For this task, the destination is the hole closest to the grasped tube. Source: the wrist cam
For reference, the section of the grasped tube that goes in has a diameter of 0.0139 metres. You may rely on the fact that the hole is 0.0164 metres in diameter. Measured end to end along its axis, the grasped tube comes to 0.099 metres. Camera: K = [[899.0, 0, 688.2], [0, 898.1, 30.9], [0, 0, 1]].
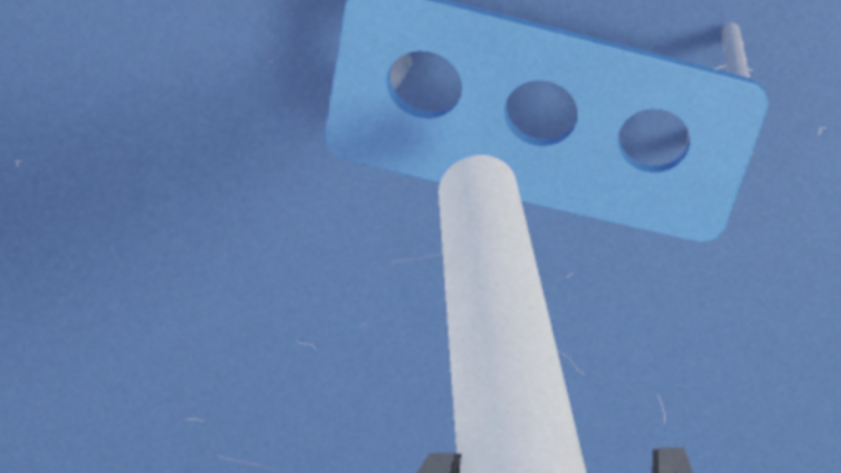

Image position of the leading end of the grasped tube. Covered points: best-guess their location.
[477, 187]
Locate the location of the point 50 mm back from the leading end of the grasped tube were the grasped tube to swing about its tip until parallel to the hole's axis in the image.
[404, 386]
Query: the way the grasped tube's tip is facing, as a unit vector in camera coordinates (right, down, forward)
[-0.28, -0.31, 0.91]
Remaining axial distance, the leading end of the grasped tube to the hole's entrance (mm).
34.3 mm
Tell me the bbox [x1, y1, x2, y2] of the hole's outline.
[504, 80, 577, 145]
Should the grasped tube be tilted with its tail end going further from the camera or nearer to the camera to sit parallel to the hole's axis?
further
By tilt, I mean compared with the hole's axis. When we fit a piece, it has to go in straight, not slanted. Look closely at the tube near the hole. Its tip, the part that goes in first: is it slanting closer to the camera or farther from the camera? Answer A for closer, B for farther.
B
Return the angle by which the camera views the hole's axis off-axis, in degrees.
28 deg
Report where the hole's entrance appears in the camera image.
[541, 113]
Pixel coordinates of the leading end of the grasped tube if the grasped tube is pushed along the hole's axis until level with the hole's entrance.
[508, 104]
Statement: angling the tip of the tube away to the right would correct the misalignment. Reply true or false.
true
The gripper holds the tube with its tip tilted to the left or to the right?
The tip is tilted to the left.
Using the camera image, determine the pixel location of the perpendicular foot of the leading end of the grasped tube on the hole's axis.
[517, 197]
